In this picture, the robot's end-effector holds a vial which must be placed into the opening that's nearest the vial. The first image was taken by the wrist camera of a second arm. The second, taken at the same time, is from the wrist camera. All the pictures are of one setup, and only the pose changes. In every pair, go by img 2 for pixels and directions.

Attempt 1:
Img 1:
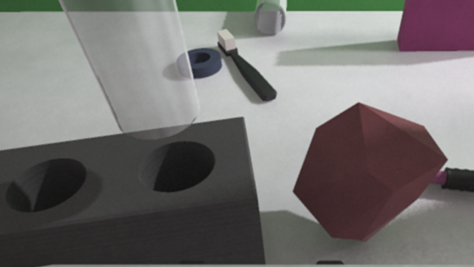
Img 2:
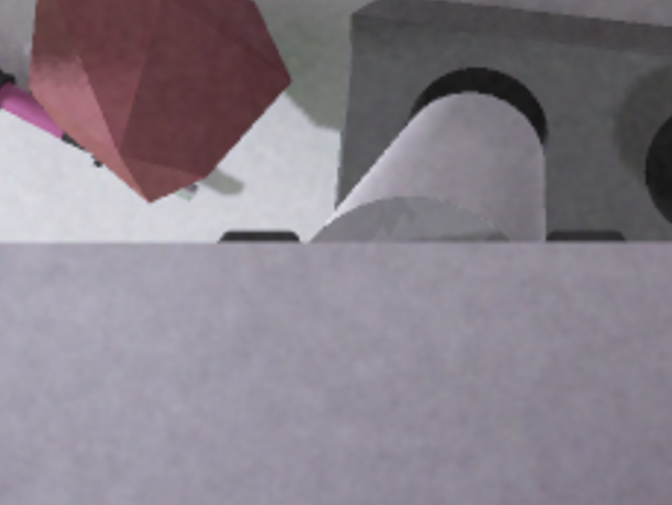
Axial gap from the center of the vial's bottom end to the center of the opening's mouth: 22 mm

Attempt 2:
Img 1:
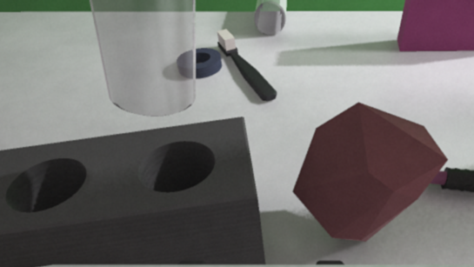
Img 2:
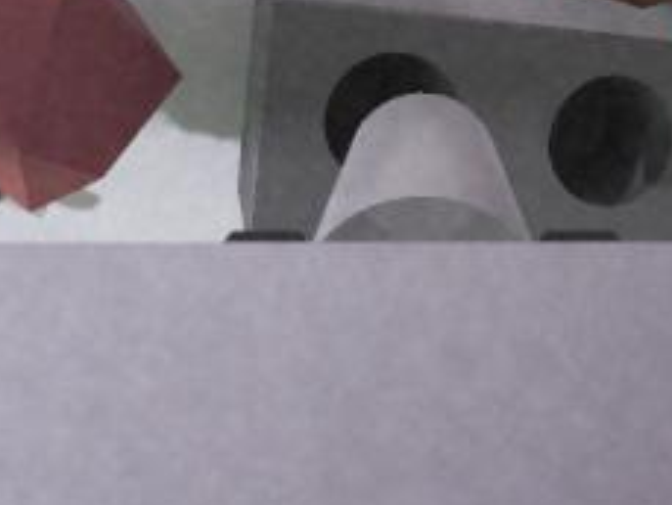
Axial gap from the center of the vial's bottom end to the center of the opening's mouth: 27 mm

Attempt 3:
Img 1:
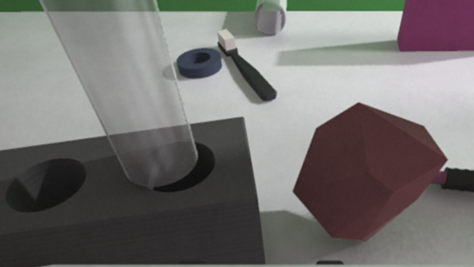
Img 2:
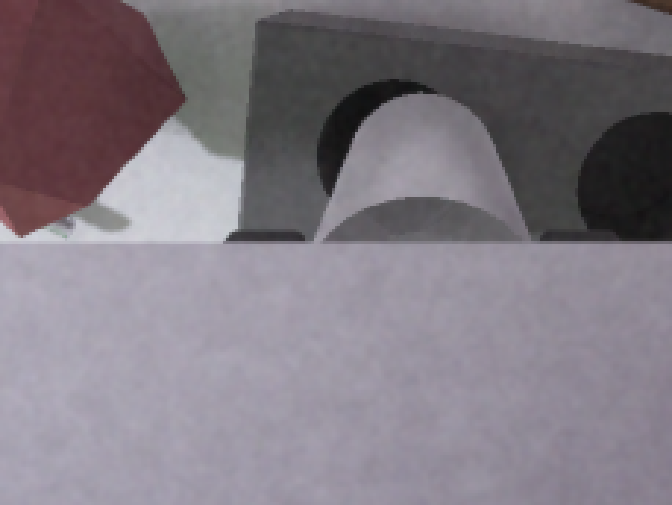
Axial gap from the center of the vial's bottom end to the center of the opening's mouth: 1 mm

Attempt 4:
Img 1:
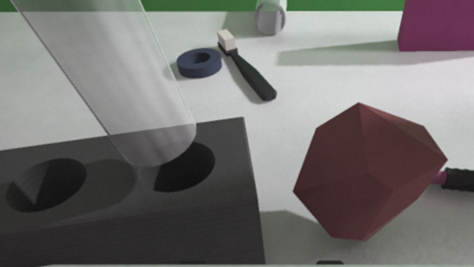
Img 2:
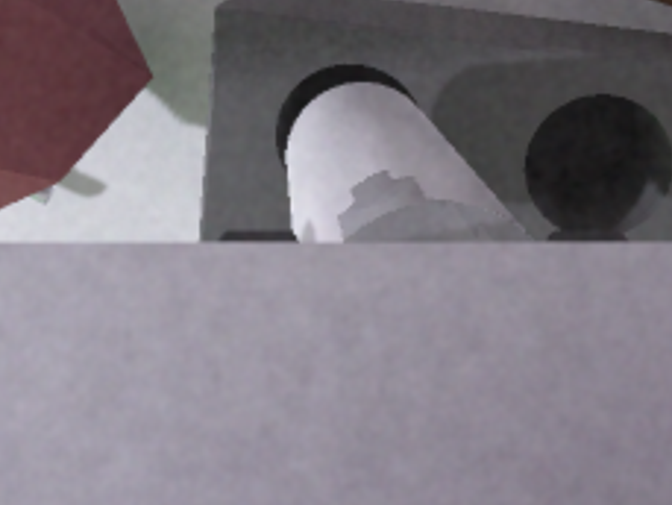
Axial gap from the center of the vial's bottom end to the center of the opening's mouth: 12 mm

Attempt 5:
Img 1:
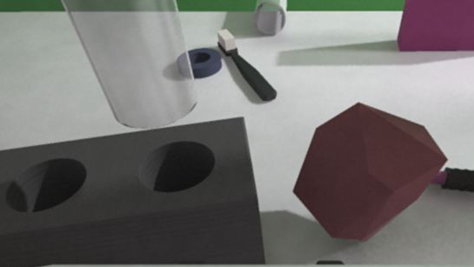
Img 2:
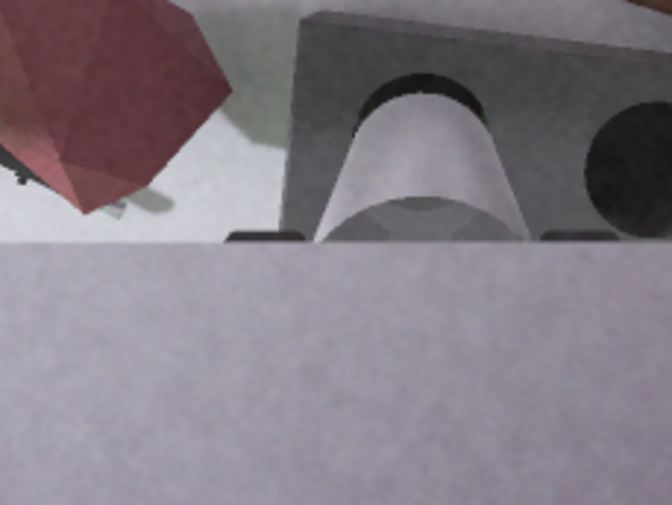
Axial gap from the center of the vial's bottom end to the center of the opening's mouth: 26 mm
